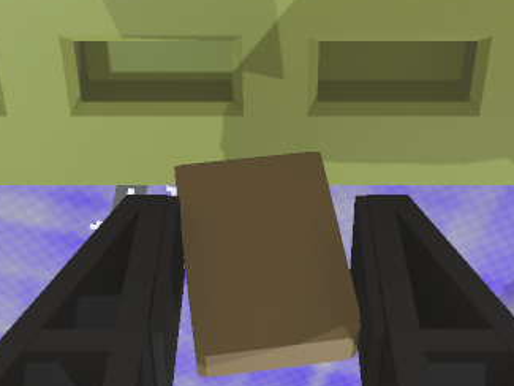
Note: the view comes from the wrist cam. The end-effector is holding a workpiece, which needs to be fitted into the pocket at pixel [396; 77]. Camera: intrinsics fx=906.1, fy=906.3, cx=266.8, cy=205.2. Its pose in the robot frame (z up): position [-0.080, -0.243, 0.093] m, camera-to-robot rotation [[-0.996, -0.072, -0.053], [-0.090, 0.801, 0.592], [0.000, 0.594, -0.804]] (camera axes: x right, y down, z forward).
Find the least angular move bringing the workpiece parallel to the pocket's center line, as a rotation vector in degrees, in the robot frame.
[15, 10, 0]
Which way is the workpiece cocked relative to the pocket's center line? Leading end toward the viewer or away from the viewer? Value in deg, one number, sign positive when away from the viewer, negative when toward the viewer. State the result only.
-17
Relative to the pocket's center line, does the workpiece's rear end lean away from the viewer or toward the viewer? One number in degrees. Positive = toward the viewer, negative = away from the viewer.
-17
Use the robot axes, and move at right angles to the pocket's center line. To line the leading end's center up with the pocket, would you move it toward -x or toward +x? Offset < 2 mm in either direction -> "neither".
-x
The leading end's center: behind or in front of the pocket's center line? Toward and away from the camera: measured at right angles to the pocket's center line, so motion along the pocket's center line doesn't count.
Behind
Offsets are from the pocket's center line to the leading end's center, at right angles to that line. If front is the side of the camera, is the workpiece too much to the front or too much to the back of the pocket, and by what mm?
Too much to the back, 5.6 mm.
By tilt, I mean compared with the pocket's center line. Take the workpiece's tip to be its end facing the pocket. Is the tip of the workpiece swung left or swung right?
It's swung left.
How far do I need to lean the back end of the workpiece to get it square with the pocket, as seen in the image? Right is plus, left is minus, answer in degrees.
-7°
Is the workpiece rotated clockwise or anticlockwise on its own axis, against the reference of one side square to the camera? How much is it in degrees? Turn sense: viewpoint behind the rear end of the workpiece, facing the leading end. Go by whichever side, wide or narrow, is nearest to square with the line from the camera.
7 degrees clockwise
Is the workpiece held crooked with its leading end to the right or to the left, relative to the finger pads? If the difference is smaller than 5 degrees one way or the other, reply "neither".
Left
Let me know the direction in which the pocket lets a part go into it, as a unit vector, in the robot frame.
[0.00, 0.00, -1.00]
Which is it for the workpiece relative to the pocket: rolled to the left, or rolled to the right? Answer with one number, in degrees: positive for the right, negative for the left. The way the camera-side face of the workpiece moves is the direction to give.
0
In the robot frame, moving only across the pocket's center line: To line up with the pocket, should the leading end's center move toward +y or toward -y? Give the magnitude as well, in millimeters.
8.8 mm -y
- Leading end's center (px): (246, 170)
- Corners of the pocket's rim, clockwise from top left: (319, 45), (479, 45), (470, 106), (317, 106)
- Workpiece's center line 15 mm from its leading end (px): (268, 294)
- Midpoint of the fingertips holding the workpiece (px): (267, 236)
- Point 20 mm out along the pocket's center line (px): (423, 188)
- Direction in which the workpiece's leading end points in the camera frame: [-0.15, -0.79, 0.60]
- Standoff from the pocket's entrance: 6.4 mm
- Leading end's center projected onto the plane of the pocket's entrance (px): (247, 137)
